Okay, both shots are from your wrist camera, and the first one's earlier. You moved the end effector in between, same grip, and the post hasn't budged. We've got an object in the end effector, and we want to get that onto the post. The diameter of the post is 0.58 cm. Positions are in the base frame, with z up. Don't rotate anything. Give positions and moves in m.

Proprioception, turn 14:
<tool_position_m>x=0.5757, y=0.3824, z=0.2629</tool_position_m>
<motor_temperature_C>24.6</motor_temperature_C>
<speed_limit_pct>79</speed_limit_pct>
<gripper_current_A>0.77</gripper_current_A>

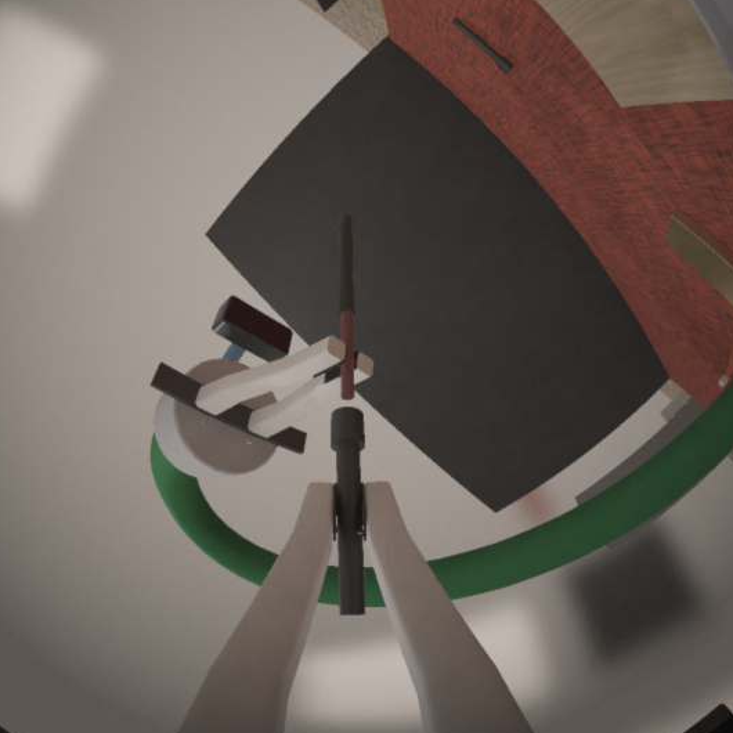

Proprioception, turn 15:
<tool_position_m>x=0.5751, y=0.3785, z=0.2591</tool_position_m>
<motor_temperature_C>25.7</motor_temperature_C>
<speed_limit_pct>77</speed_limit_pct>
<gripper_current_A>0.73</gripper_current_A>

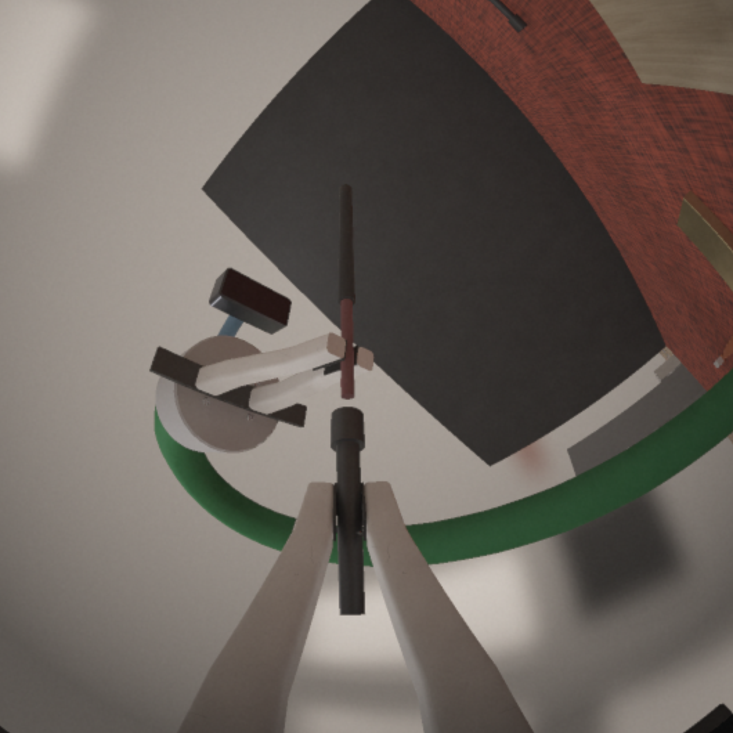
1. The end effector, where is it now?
x=0.5751, y=0.3785, z=0.2591
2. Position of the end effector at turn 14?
x=0.5757, y=0.3824, z=0.2629
